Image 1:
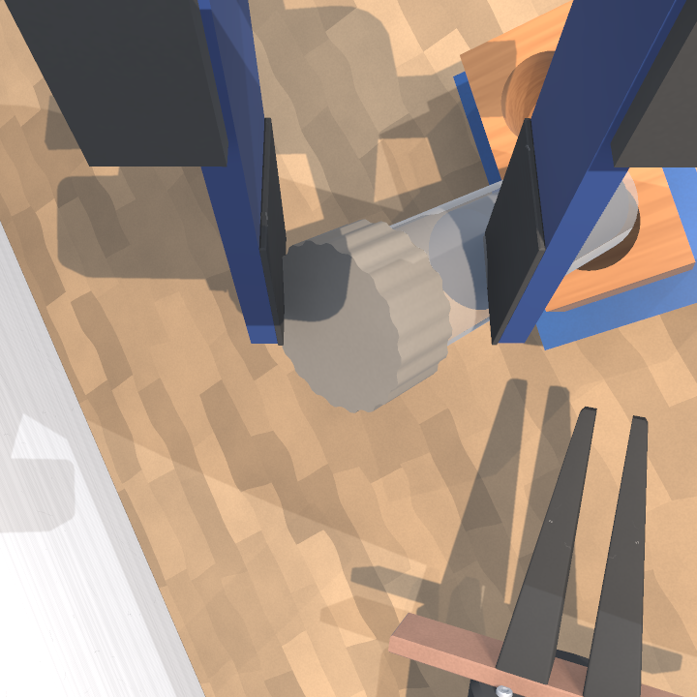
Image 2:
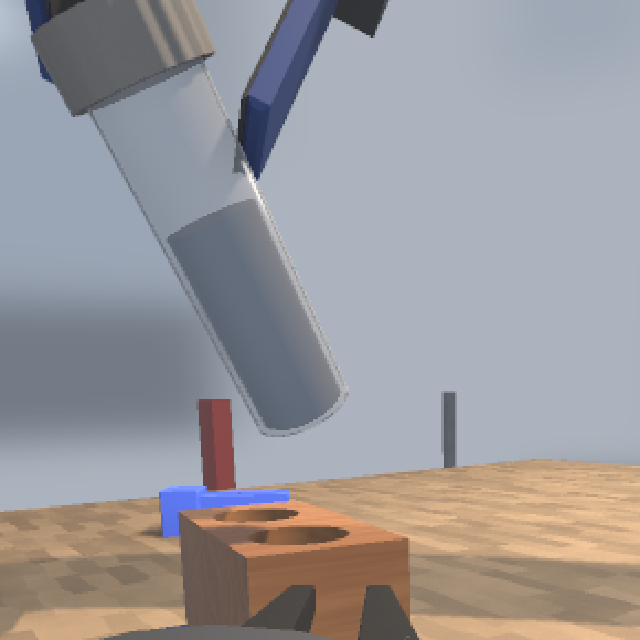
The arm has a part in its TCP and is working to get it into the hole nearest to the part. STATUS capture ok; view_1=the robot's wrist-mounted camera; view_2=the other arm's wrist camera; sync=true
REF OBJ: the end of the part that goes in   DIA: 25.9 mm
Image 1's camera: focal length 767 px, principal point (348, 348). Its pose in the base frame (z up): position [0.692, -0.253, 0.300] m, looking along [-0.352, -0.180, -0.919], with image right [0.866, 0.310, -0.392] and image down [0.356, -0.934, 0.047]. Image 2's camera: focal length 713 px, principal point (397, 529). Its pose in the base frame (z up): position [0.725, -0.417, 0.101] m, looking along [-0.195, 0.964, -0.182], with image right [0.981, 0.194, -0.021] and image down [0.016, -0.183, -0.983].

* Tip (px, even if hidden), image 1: (590, 200)
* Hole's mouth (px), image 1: (590, 224)
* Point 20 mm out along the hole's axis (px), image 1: (582, 216)
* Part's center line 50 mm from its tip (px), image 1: (472, 259)
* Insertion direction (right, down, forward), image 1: [0.39, -0.05, 0.92]
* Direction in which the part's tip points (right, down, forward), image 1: [0.69, -0.37, 0.62]
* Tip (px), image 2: (304, 412)
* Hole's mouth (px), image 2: (298, 534)
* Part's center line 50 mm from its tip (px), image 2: (212, 223)
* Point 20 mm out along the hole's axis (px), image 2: (295, 460)
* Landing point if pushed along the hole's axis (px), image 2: (310, 532)
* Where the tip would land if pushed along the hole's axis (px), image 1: (601, 215)

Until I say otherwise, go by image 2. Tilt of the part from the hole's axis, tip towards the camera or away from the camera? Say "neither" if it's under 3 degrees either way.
Away

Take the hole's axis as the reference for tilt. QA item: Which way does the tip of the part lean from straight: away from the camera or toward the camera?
The tip leans 22° away from the camera.

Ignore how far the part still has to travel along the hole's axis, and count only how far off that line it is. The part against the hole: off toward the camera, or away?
away

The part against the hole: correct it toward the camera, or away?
toward the camera

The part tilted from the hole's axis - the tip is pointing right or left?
Right

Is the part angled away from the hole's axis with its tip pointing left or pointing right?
Right

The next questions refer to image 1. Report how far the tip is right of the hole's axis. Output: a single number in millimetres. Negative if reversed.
3

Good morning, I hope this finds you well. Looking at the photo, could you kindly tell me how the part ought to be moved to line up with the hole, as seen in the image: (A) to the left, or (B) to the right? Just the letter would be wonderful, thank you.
A
